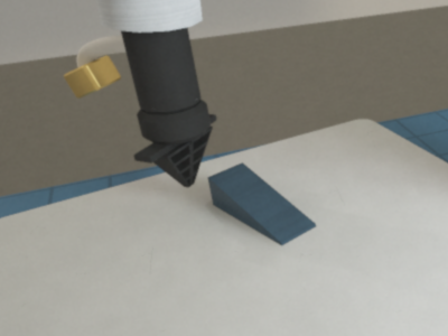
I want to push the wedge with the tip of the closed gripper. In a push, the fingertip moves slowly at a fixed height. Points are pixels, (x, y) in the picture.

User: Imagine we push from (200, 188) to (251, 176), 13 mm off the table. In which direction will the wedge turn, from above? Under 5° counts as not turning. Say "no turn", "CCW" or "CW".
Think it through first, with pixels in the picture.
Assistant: In the picture, it goes mostly right.
The center of mass is at (251, 200).
The push's line passes above the center of mass.
Pushing right, above the center of mass, turns it clockwise.
Answer: CW
